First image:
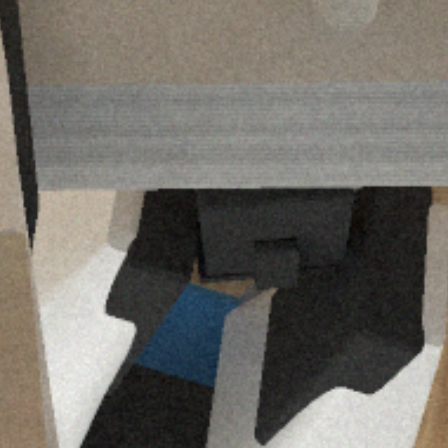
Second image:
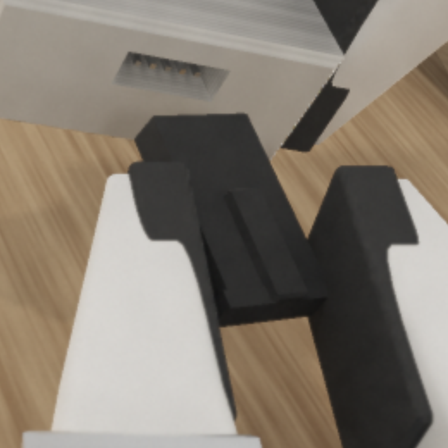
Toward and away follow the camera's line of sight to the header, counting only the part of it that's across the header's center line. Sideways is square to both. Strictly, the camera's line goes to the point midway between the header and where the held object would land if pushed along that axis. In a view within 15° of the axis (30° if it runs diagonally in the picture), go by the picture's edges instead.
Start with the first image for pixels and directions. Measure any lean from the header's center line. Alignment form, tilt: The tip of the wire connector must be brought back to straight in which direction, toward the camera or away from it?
The tip must be brought back 17° away from the camera.
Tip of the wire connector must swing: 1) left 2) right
2
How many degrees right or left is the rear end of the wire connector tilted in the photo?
6° right.
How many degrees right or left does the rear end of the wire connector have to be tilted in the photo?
6° left.
